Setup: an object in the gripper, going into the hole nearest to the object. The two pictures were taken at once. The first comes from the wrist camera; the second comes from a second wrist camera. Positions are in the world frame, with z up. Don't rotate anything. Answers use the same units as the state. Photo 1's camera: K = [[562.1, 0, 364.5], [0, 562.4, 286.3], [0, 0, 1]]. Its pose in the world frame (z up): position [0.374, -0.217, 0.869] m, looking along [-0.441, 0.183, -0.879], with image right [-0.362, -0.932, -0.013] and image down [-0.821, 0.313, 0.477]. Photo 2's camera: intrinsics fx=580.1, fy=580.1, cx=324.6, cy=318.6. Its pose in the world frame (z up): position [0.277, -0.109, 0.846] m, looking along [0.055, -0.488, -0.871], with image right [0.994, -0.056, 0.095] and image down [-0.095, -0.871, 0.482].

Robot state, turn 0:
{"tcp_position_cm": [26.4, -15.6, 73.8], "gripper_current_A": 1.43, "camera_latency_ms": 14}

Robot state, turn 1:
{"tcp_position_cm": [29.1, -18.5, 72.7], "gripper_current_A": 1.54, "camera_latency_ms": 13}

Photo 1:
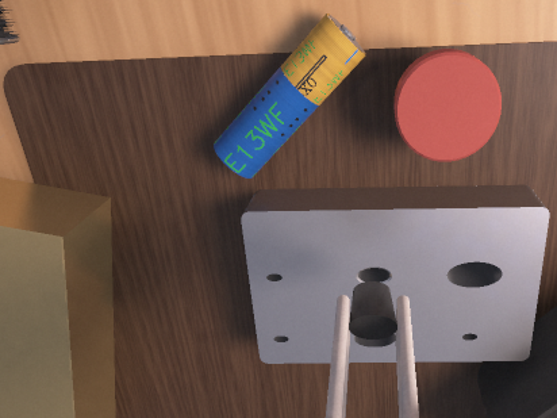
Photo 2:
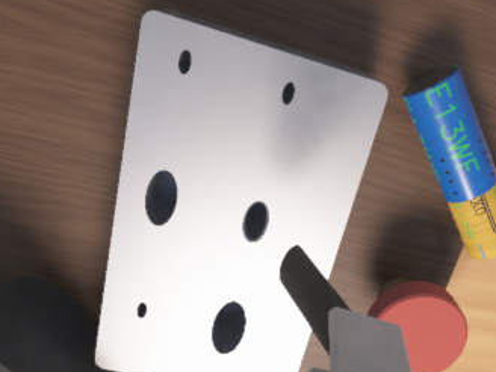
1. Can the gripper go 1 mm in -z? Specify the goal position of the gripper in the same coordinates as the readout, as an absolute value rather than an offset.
[29.1, -18.5, 72.6]
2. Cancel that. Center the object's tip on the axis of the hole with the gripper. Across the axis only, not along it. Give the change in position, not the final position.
[-1.1, 0.3, 0.0]
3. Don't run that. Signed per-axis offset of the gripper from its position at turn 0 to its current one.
[2.7, -2.9, -1.1]
